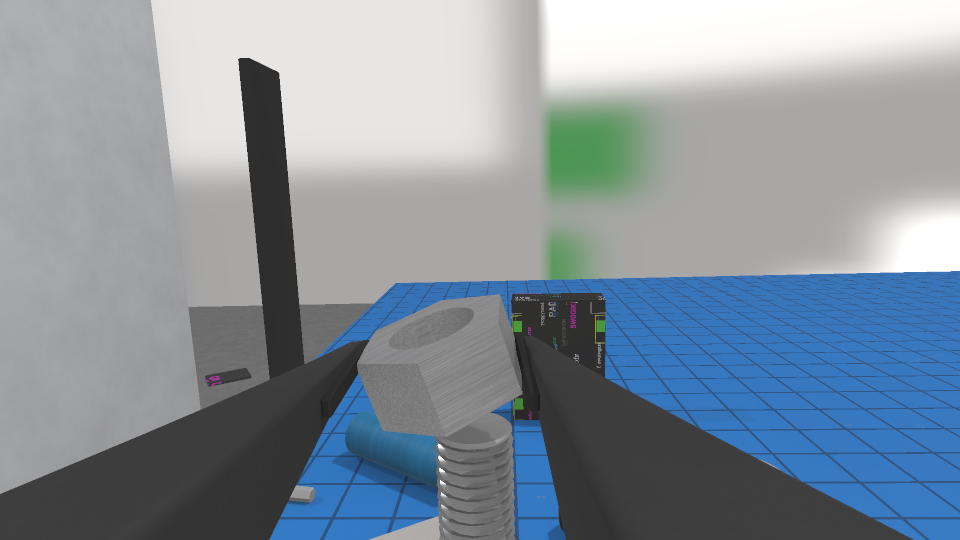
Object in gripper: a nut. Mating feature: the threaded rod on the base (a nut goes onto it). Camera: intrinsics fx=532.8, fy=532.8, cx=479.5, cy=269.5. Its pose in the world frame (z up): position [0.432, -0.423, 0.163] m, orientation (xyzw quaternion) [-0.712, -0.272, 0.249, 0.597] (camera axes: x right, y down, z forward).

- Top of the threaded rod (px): (473, 426)
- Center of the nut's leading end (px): (455, 392)
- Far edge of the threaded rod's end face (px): (472, 411)
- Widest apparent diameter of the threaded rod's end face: 72 px
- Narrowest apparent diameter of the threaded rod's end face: 32 px
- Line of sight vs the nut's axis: 65 deg
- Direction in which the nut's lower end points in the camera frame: [0.31, 0.92, 0.24]
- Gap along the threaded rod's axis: 14.9 mm
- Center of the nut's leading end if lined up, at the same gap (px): (472, 379)
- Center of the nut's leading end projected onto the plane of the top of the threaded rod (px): (457, 442)
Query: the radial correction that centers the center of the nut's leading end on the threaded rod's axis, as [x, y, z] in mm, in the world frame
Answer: [-3.3, 10.0, 0.0]
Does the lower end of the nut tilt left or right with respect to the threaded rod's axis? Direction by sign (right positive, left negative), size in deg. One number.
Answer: +17
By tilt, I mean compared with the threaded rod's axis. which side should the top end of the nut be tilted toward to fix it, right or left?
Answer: right
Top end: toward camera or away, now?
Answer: toward
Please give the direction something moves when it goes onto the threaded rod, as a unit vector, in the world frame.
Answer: [0.00, 0.00, -1.00]
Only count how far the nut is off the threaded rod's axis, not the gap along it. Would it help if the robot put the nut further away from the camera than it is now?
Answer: Yes
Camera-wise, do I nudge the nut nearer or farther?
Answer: farther
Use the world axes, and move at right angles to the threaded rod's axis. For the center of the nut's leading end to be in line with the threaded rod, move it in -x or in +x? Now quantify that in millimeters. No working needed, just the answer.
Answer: -x, 3.3 mm
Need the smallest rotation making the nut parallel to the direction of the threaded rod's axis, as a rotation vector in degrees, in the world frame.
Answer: [-15, 8, 0]
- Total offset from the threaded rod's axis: 10.5 mm
